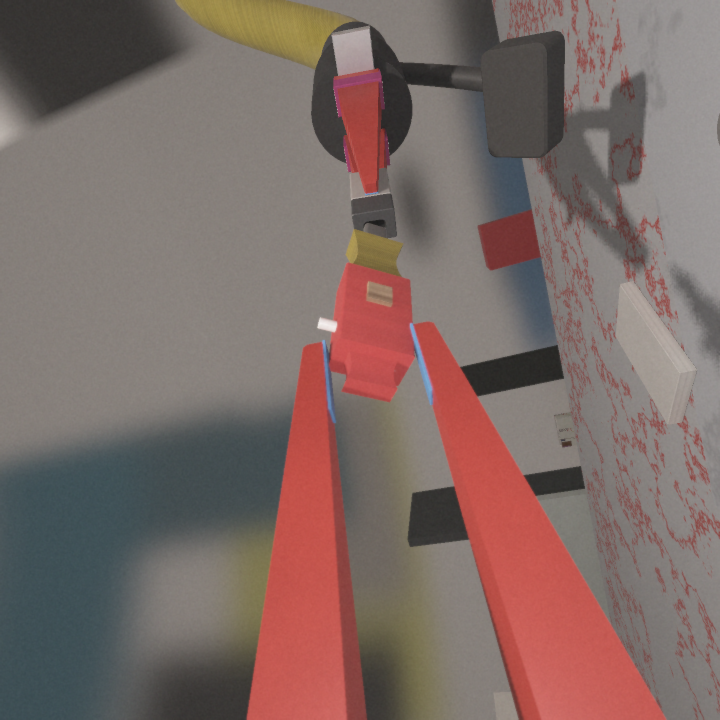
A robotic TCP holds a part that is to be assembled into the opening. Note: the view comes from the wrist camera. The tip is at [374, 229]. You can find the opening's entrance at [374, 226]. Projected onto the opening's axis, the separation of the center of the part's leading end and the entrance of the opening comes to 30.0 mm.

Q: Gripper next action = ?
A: Swing the part's back end 5° to the right, pivoting on its tip. Turn it 25° anticlockwise, as seen from its back end. Shift the part 16.0 mm further from the camera. Then push it straight in.
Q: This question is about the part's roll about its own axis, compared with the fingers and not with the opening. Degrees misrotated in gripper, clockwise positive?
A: +25°
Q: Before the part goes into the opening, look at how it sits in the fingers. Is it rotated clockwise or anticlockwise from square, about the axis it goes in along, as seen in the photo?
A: It's rotated clockwise from square.
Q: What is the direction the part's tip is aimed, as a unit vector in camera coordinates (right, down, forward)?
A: [0.04, -0.73, 0.68]
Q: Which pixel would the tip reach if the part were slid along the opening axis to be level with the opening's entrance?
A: [370, 192]
